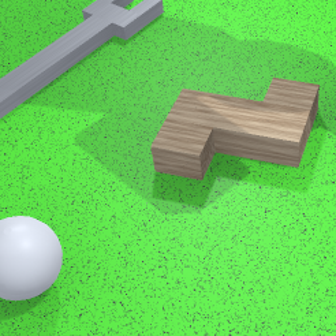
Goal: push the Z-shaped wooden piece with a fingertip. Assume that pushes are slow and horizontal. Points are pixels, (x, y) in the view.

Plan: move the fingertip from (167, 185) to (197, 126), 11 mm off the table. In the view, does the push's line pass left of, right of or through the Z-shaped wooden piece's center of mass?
Left of it

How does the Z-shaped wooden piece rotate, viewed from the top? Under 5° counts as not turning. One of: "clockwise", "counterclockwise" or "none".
clockwise
